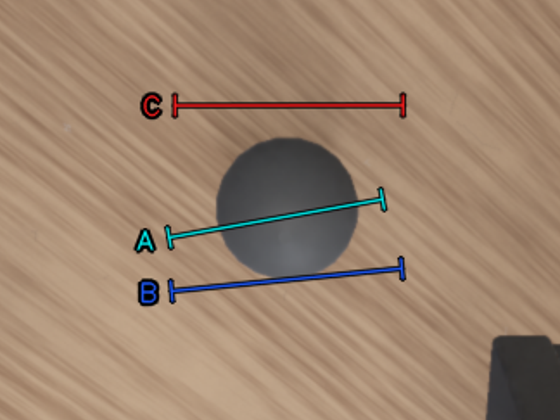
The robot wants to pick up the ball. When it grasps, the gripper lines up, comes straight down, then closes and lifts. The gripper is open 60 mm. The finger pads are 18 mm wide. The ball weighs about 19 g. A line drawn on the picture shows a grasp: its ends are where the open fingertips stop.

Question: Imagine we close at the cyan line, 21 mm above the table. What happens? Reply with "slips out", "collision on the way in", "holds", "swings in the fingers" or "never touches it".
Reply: holds
